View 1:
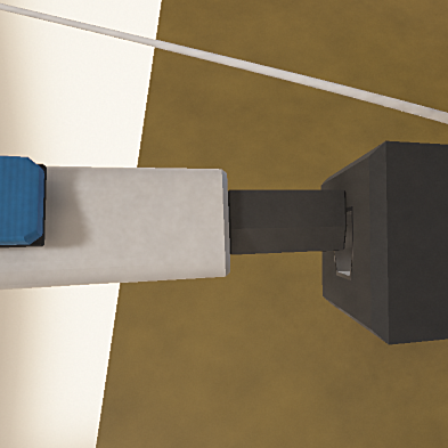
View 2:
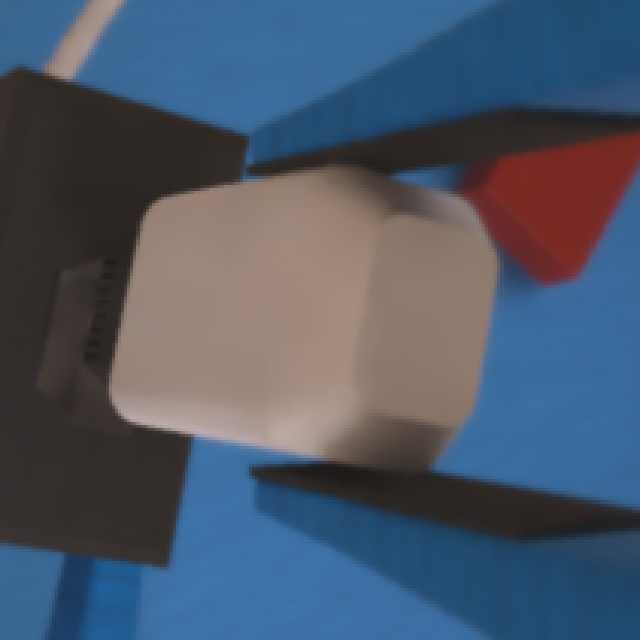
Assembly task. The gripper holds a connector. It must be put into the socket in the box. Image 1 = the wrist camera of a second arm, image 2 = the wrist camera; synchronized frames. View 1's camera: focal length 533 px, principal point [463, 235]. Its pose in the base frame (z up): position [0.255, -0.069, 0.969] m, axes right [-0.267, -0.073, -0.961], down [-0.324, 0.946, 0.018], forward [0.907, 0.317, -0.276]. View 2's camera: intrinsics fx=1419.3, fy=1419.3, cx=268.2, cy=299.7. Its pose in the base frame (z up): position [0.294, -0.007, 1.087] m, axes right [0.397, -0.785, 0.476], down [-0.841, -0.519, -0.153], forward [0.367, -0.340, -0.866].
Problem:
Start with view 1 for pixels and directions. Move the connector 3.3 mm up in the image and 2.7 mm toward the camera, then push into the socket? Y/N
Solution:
No. That move goes the wrong way. Move the connector 3.3 mm down in the image and 2.7 mm toward the camera. Then guide it straight in.
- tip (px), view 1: [336, 221]
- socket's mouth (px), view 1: [342, 243]
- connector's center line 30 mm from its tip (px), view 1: [109, 226]
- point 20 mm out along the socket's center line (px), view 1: [195, 246]
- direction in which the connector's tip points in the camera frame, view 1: [0.91, -0.03, 0.42]
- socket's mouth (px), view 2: [95, 339]
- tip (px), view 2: [135, 319]
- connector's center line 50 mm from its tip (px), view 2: [422, 321]
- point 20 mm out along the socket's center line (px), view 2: [183, 337]
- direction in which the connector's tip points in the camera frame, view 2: [-0.44, 0.01, 0.90]
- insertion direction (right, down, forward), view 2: [-0.46, 0.03, 0.89]
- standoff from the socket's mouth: 0.4 mm
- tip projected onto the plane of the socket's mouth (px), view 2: [134, 319]
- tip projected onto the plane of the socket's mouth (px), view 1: [339, 221]
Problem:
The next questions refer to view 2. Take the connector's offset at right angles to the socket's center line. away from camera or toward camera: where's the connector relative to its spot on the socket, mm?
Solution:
away from camera, 3.9 mm
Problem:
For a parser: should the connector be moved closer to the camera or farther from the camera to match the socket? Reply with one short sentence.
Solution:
It should be moved closer to the camera.
